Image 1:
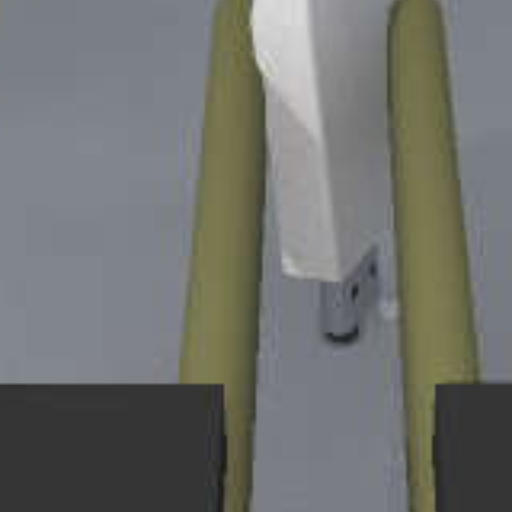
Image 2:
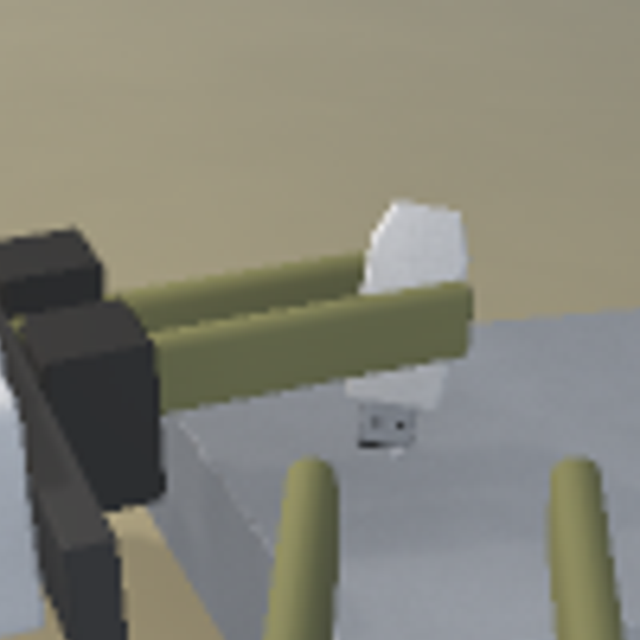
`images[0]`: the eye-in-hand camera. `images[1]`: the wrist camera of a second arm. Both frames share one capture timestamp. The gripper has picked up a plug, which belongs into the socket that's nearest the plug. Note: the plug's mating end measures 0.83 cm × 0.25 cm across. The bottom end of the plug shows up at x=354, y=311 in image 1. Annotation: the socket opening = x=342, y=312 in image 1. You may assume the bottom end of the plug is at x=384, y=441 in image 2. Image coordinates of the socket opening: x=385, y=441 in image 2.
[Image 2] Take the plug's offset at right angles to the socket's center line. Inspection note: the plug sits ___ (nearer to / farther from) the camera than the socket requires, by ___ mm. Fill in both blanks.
Nearer to, 1.3 mm
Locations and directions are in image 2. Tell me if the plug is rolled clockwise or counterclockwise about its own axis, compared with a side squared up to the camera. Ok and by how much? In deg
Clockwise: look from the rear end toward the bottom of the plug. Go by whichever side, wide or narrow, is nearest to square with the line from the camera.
Hard to tell from this view: probably between 45.0° clockwise and 9.0° counterclockwise. A closer look or another angle would help.
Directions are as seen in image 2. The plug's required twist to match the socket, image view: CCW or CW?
CCW
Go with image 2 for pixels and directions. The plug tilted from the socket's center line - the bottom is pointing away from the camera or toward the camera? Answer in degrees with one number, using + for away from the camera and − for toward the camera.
-6.6
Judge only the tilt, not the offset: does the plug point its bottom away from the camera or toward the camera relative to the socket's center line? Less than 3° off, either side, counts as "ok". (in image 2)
Toward
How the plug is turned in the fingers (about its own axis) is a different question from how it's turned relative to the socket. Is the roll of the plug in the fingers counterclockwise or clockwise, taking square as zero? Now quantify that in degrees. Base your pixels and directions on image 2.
Clockwise, 25.7°
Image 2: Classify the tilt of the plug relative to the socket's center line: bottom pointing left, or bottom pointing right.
Left
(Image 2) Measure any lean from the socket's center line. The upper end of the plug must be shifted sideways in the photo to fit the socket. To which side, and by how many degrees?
Left, 5.4°
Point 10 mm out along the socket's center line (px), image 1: x=337, y=220
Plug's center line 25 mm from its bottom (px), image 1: x=324, y=50
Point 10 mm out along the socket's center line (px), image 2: x=390, y=381
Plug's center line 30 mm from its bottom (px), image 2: x=419, y=250
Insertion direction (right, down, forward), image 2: [-0.09, 0.87, 0.48]
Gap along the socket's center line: 0.6 mm
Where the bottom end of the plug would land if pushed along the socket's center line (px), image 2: x=384, y=444
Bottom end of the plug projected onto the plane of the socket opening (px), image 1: x=354, y=316
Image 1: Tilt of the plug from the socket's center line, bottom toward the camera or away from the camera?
Toward
